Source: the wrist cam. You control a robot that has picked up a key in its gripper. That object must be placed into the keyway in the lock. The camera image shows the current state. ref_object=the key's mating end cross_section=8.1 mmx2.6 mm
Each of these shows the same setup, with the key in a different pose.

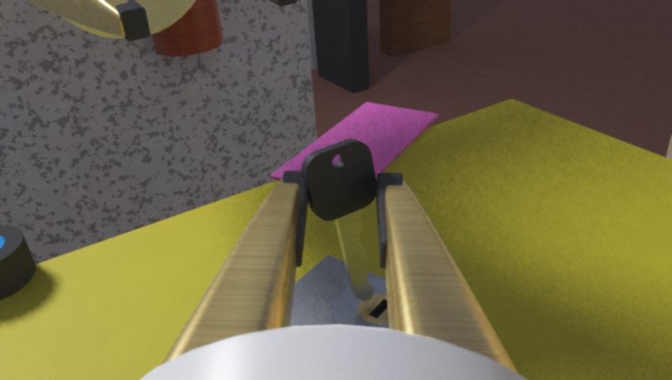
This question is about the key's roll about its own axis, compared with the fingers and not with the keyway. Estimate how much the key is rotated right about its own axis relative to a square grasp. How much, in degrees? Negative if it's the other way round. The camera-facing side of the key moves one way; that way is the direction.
28
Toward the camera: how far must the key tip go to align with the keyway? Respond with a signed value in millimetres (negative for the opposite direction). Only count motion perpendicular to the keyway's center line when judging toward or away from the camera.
2
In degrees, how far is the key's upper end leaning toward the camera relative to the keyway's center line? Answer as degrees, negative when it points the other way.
-6
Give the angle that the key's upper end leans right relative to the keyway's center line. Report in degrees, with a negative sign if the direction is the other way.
-8
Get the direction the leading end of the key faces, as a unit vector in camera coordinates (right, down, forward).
[0.20, 0.89, 0.40]

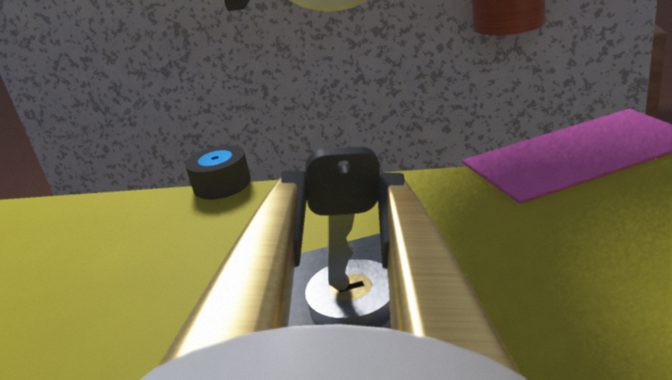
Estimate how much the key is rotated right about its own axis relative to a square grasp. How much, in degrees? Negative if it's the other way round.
9
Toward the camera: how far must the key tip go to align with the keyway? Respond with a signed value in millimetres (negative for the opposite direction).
0
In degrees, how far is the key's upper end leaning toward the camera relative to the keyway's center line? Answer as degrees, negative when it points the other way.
7
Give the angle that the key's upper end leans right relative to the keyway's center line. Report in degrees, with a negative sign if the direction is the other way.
9
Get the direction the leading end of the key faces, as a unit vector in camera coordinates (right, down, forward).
[-0.01, 0.83, 0.56]

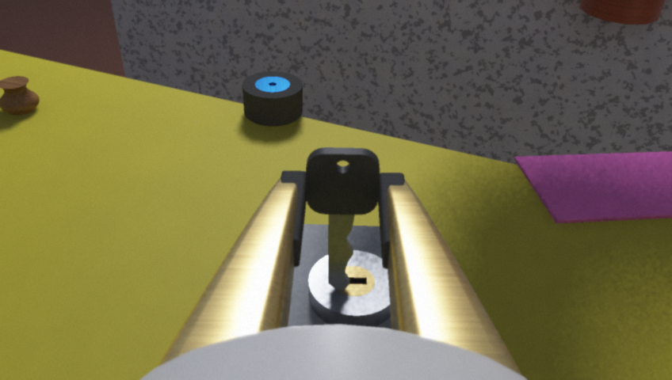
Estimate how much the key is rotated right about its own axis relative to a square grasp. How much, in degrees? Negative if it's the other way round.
0
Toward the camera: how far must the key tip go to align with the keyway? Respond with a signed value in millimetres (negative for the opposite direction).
-4
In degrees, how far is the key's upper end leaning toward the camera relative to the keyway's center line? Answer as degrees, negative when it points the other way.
-2
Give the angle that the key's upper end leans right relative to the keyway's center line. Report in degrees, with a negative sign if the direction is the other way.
-2
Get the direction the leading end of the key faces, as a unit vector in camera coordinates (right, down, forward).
[-0.01, 0.83, 0.56]

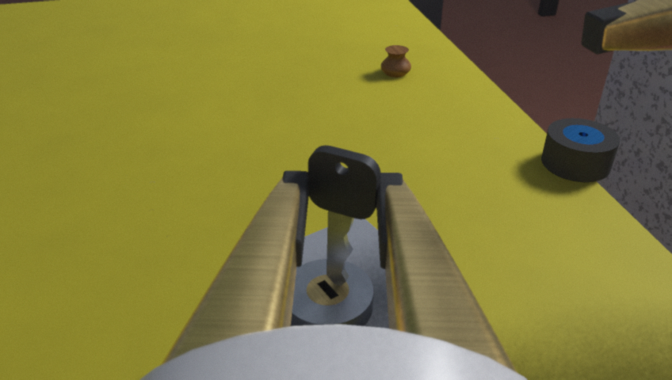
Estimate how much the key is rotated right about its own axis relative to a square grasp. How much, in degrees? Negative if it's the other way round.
-21
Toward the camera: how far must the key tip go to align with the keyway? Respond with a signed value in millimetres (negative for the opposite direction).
2
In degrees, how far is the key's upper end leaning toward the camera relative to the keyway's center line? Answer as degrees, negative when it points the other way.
3
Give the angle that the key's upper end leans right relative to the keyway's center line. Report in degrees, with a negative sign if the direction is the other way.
2
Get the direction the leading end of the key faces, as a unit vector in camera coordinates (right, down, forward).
[-0.03, 0.79, 0.62]

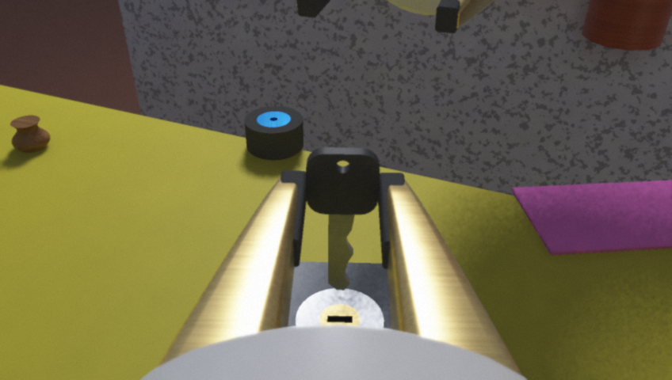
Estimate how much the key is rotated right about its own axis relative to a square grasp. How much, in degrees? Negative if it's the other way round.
0
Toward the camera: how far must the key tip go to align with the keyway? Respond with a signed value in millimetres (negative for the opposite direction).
0
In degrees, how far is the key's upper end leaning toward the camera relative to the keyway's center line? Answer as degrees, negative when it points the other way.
0
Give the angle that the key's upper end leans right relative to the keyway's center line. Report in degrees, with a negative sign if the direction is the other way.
0
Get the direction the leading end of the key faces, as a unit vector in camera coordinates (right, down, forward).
[-0.01, 0.83, 0.56]

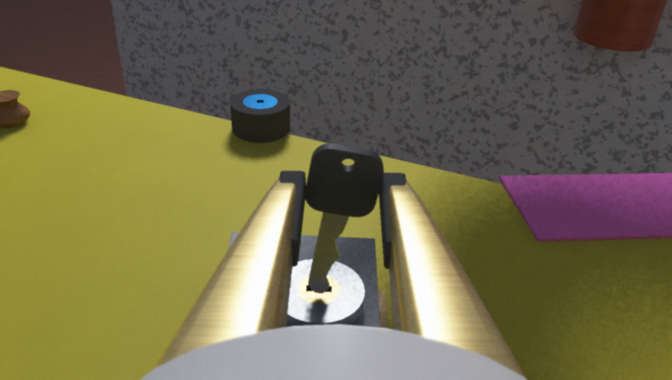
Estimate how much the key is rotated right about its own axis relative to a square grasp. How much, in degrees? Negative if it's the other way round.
0
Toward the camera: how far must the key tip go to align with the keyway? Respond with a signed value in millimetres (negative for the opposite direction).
-3
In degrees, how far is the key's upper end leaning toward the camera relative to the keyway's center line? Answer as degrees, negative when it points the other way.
-3
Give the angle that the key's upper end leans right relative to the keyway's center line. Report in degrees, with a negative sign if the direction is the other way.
8
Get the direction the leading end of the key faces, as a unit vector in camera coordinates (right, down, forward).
[-0.19, 0.85, 0.50]

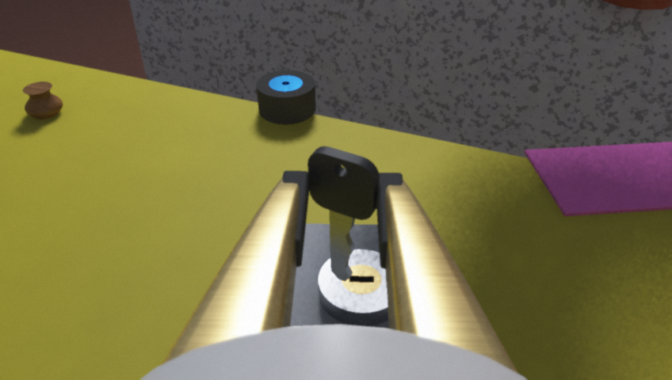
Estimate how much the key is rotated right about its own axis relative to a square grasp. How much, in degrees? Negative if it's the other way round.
-25
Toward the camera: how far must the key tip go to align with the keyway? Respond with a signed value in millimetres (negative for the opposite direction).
-6
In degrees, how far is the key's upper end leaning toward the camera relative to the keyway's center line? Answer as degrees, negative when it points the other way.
3
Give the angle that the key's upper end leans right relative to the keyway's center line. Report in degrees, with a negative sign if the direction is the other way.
0
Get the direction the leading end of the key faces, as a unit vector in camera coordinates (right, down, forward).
[0.01, 0.75, 0.66]

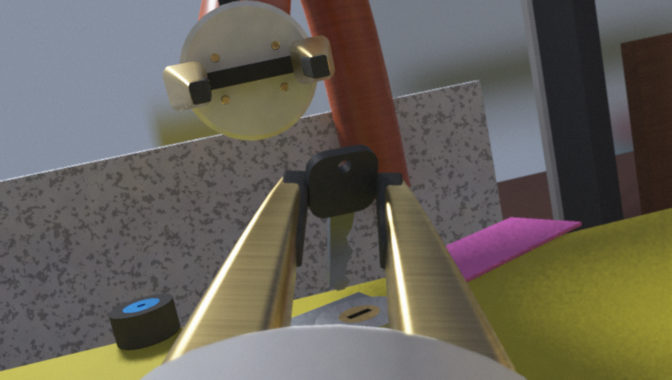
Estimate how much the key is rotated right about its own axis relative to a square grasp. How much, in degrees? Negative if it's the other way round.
22
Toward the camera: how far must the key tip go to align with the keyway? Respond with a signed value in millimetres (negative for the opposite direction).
-1
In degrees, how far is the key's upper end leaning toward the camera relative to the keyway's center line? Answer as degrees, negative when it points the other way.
26
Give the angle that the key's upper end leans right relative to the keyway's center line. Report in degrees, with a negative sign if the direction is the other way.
10
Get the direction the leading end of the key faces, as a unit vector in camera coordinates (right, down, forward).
[-0.01, 0.83, 0.56]
